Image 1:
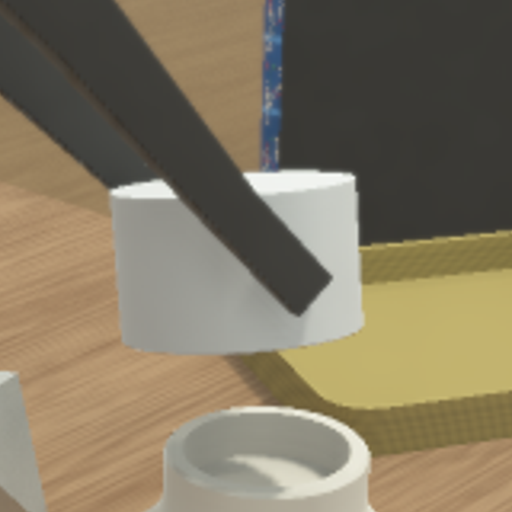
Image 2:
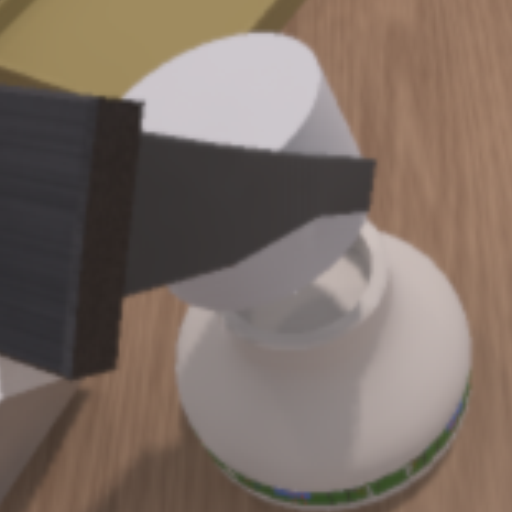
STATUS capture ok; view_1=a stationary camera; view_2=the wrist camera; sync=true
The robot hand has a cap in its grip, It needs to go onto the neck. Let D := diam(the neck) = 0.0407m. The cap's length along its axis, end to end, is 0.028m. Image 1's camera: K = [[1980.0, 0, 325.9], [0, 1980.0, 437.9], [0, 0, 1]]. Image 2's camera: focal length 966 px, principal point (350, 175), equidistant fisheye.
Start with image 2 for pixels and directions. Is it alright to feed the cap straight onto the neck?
No. Swing the cap's tail end 10 deg to the right and 10 deg toward the viewer, pivoting on its lower end. Move the cap 3.9 mm to the right and 4.4 mm away from the viewer. Then push it straight on.
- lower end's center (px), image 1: (242, 332)
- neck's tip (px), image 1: (267, 448)
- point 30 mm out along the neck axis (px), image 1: (271, 306)
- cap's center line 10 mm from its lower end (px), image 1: (239, 280)
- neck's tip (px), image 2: (296, 269)
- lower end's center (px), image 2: (261, 218)
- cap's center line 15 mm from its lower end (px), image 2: (230, 165)
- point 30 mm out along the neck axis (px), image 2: (271, 182)
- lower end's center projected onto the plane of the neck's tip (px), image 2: (284, 290)
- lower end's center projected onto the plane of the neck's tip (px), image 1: (239, 452)

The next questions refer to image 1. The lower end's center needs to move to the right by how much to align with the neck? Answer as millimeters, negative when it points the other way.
5.4

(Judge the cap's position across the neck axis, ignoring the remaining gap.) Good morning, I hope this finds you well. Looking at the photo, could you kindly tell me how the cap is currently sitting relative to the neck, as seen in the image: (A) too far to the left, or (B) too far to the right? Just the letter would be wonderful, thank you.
A
